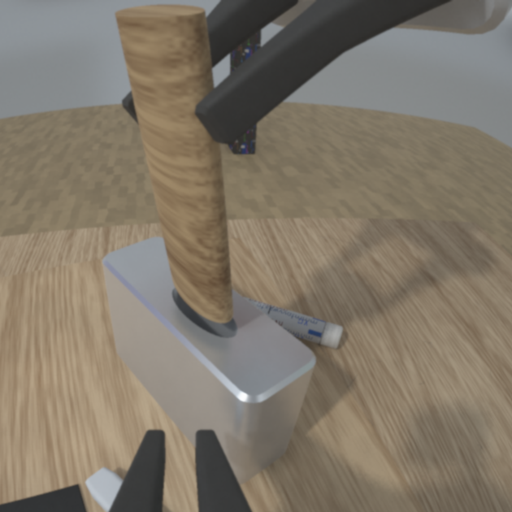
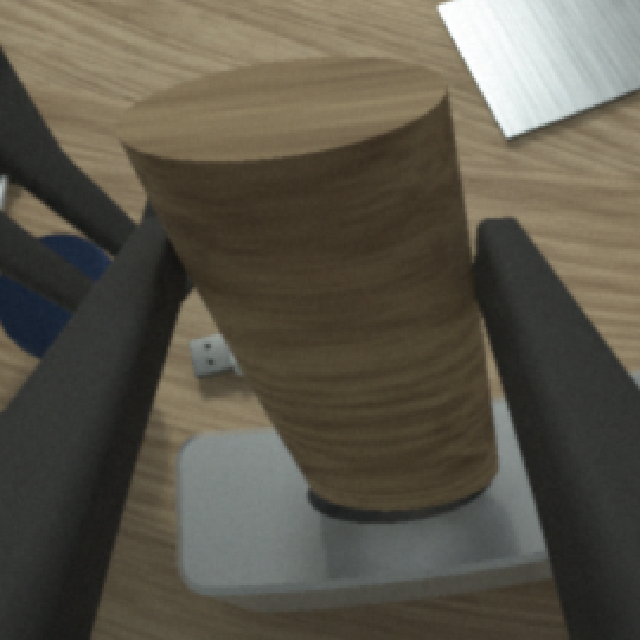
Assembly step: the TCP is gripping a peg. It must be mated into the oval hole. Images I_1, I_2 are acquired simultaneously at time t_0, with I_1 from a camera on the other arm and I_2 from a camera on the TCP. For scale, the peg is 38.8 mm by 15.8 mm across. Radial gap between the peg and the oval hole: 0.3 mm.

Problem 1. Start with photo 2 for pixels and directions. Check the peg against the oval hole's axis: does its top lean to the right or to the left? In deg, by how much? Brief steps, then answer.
Leading end at x=402, y=474
50 mm back along its center line: x=360, y=357
If it were straight, that would be at x=385, y=410
The difference has a component of 24.9 px to the left
At about 6.52 px/mm, that's 24.9 / 6.52 = 3.8 mm
Its top leans asin(3.8 / 50) = 4° that way, so its leading end points to the right
So: 4° left

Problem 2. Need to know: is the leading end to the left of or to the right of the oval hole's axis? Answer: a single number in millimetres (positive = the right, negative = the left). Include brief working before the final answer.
Leading end at x=402, y=474, oval hole at x=400, y=486
Gap along the axis ≈ 9.2 mm
Pushed straight in, it lands at x=404, y=483
Its miss has a component of 4.9 px to the right
Scale that way ≈ 4.79 px/mm
Offset = 4.9 / 4.79 = 1.0 mm
So: +1.0

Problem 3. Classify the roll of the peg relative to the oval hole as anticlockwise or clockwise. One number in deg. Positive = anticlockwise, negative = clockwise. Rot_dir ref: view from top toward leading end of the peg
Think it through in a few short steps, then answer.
Across its leading end, its midline runs from x=310, y=479 to x=496, y=465
Matched to the oval hole, that would run from x=310, y=486 to x=496, y=459
So it's rolled about 5° clockwise
So: -5

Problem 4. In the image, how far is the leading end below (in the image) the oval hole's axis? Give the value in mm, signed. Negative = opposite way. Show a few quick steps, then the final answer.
Leading end at x=402, y=474, oval hole at x=400, y=486
Gap along the axis ≈ 9.2 mm
Pushed straight in, it lands at x=404, y=483
Its miss has a component of 2.9 px toward the top of the picture
Scale that way ≈ 4.45 px/mm
Offset = 2.9 / 4.45 = 0.7 mm
So: -0.7

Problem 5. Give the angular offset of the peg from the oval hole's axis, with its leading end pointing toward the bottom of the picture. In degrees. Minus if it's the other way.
+11

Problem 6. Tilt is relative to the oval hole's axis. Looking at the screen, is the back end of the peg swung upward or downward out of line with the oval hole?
upward

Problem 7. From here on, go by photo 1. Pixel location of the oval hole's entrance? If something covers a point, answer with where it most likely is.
x=203, y=310

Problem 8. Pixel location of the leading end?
x=200, y=291

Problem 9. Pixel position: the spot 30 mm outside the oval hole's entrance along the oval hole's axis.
x=204, y=247

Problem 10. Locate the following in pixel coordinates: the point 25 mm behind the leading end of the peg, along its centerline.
x=193, y=243

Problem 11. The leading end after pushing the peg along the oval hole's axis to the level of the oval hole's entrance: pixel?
x=200, y=309

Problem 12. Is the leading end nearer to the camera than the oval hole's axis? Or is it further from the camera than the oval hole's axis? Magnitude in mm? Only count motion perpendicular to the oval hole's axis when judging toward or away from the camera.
0.5 mm further

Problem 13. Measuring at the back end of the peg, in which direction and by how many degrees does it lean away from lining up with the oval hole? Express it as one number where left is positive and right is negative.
+7°
